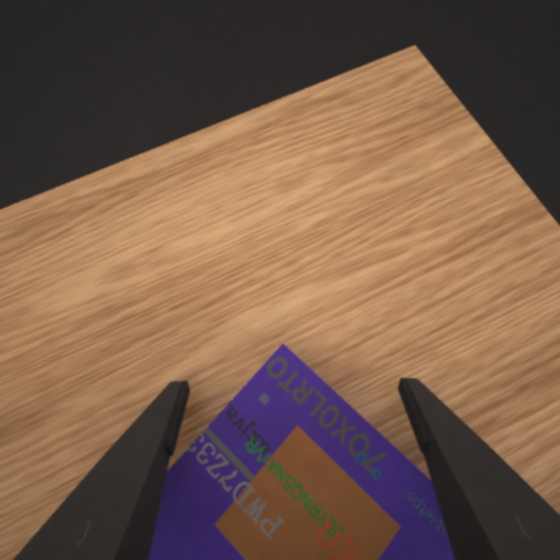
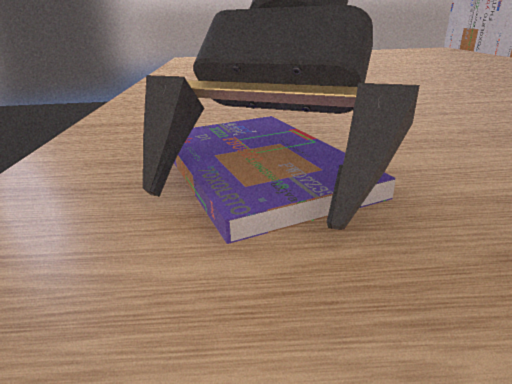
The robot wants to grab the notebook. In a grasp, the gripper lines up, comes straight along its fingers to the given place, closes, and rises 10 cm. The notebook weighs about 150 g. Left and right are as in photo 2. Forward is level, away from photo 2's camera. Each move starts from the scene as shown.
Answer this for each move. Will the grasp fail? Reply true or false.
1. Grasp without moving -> true
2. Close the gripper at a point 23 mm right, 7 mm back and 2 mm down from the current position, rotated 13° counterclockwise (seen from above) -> true
